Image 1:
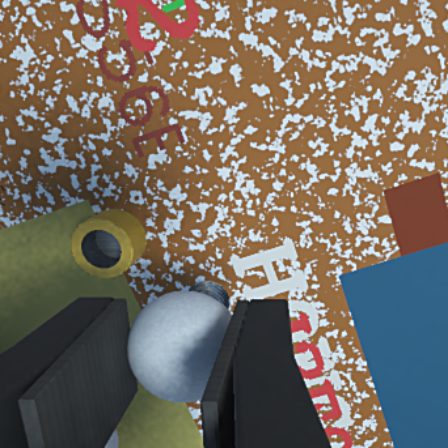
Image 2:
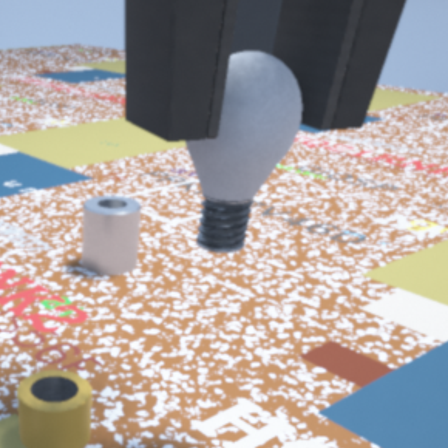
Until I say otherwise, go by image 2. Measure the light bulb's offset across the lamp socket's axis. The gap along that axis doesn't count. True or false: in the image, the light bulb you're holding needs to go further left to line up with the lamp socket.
True

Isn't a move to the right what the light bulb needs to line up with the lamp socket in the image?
No

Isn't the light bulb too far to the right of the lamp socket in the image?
Yes

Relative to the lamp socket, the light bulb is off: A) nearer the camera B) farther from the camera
B

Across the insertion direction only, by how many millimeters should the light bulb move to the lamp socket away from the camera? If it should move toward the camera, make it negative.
-14.1 mm

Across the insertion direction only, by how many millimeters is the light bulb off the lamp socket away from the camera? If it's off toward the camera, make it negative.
+14.1 mm
